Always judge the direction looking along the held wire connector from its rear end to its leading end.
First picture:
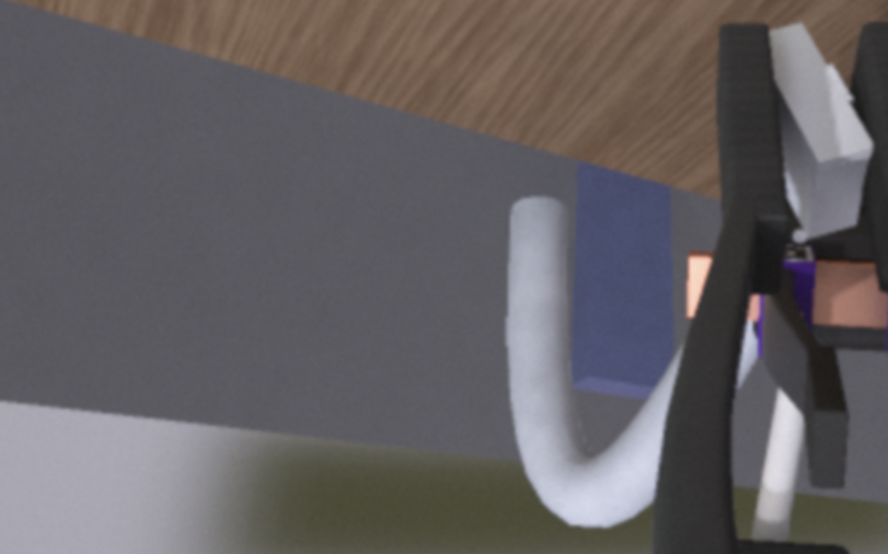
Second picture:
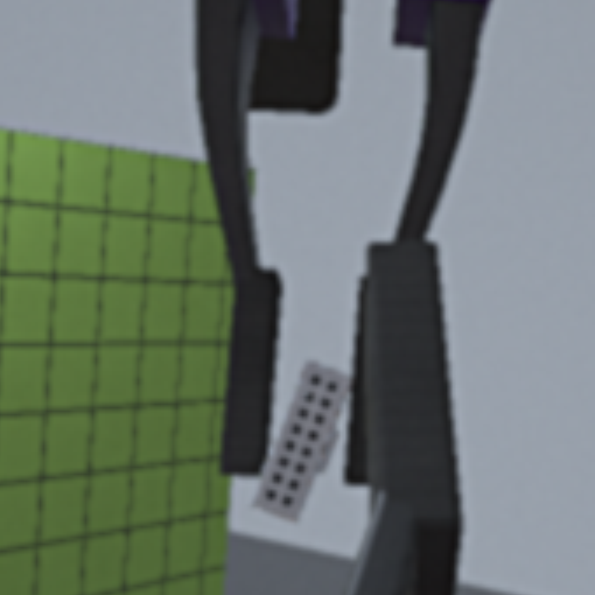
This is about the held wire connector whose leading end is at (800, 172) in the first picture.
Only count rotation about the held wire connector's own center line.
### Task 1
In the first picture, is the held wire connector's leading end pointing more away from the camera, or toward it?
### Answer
Away
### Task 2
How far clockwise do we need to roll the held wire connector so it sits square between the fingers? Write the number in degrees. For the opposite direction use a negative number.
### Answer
17
